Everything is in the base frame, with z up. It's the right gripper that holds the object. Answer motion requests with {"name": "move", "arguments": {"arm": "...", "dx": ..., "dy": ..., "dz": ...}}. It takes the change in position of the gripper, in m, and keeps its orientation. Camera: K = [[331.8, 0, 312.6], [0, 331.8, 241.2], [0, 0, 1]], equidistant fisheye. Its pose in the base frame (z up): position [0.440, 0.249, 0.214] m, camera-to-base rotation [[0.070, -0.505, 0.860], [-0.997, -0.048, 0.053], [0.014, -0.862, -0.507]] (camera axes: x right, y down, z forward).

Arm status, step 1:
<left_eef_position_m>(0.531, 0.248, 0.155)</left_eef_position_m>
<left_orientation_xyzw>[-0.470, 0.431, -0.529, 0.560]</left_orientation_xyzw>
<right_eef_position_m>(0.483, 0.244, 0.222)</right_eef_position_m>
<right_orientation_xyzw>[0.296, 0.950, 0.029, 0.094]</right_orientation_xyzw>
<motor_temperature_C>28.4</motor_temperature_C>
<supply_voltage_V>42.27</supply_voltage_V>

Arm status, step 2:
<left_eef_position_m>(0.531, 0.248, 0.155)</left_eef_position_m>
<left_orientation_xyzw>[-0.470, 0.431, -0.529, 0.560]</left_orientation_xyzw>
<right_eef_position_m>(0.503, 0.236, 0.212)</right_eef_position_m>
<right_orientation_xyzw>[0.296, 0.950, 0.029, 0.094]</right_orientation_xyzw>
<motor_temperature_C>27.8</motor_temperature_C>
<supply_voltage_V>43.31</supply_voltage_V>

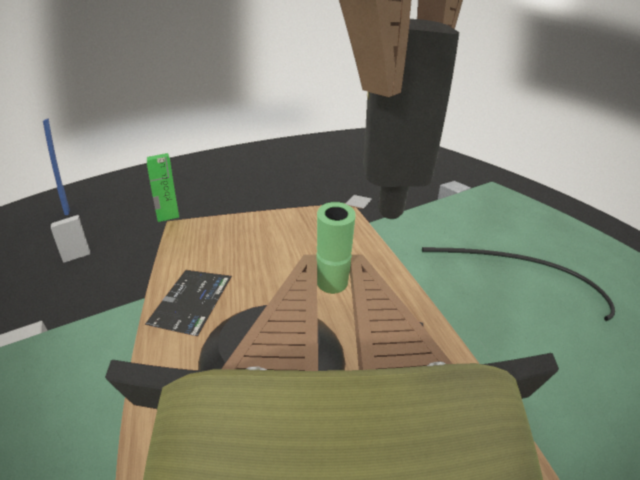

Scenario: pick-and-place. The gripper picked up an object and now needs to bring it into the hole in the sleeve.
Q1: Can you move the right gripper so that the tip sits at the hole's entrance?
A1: {"name": "move", "arguments": {"arm": "right", "dx": 0.010, "dy": 0.013, "dz": -0.006}}
